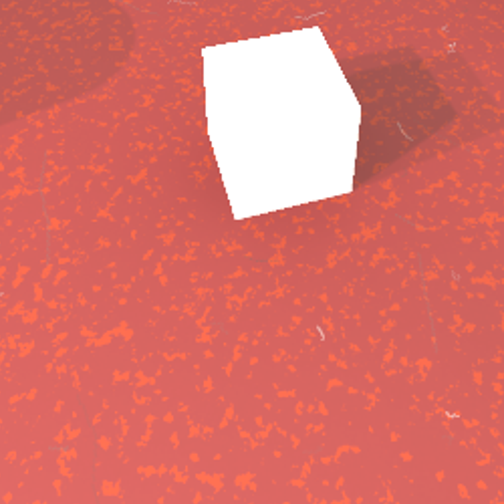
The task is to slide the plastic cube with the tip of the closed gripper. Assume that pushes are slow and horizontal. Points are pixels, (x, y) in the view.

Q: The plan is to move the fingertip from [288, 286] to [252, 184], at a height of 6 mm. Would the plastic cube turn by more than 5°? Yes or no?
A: Yes
